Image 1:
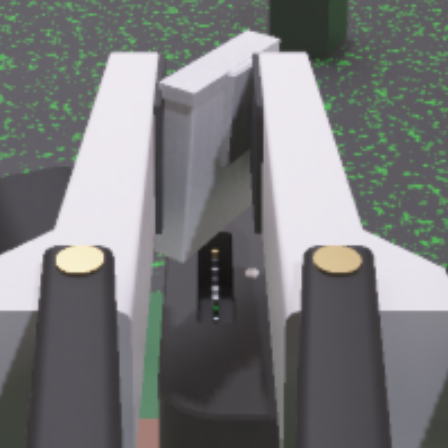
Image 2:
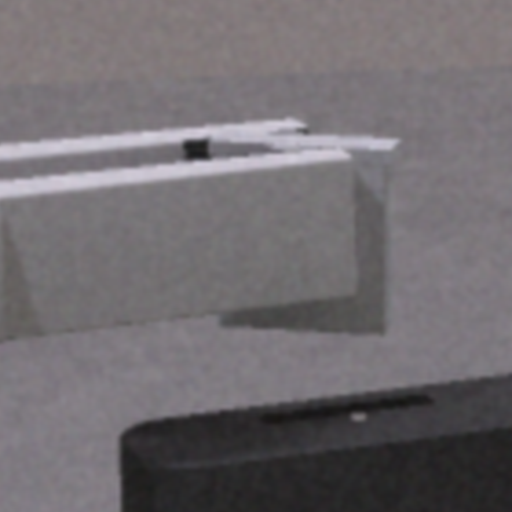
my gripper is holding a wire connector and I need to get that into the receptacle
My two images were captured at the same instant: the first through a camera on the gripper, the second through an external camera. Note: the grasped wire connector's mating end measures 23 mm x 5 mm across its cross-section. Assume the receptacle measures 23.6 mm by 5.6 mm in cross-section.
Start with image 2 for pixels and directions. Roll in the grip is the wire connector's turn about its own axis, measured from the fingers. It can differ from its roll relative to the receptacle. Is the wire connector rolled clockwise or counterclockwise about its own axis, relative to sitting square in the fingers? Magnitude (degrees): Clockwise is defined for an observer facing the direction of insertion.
clockwise, 30.8°
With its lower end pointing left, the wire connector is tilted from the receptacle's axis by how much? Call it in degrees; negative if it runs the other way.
1.7
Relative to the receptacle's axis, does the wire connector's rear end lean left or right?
right
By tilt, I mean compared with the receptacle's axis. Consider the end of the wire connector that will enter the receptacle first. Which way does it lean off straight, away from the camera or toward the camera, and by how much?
Away from the camera, 3.7°
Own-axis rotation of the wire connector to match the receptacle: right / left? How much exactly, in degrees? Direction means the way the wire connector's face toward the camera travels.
right, 30.8°
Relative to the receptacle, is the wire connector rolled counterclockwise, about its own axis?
no
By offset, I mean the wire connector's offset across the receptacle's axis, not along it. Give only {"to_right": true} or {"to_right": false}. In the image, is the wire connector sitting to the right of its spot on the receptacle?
{"to_right": false}
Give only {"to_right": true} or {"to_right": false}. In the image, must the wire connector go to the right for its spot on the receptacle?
{"to_right": true}
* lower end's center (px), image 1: x=210, y=223
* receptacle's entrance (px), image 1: x=215, y=274
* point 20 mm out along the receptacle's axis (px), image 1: x=215, y=156
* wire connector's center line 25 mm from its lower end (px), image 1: x=222, y=64
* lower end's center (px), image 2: x=305, y=326
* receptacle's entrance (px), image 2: x=346, y=409
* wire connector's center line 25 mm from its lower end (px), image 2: x=304, y=145
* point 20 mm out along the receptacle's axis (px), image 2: x=341, y=264
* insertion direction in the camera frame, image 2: [0.01, 0.99, 0.14]
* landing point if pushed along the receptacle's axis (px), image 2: x=309, y=412
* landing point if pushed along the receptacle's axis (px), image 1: x=210, y=294
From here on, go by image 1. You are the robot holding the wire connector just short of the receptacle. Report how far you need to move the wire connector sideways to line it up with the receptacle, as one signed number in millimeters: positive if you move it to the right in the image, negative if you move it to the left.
+1 mm
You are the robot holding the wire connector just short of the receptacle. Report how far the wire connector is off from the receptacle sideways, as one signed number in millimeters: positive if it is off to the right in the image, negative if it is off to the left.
-1 mm
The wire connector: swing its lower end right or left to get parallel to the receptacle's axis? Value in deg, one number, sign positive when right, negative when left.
4.0
